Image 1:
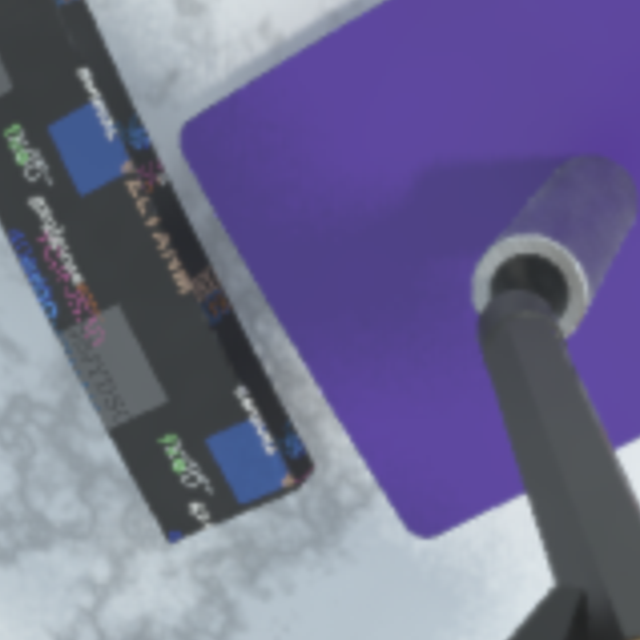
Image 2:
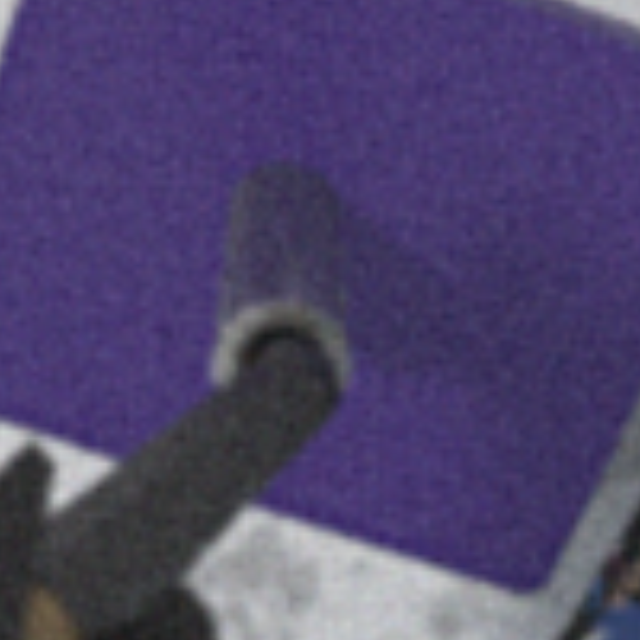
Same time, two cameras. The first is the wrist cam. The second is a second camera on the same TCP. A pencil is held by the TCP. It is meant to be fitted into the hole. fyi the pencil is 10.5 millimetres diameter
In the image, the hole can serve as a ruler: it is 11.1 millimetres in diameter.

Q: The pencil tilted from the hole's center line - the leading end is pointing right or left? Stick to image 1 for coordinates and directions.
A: Left

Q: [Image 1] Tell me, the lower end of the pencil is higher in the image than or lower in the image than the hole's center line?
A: Lower

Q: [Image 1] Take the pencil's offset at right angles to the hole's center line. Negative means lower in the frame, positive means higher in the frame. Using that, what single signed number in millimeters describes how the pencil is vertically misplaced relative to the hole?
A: -2 mm

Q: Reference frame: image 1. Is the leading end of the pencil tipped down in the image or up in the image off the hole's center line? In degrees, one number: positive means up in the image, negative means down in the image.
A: 0.4
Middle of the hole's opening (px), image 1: (528, 293)
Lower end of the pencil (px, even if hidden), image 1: (515, 327)
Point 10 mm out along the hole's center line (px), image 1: (514, 314)
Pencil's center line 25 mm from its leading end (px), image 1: (539, 389)
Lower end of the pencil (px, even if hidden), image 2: (298, 385)
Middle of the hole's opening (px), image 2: (281, 367)
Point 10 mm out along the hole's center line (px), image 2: (281, 402)
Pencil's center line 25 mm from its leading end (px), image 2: (249, 430)
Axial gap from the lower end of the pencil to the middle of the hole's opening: 8 mm
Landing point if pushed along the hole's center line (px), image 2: (298, 357)
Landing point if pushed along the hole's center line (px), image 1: (527, 309)
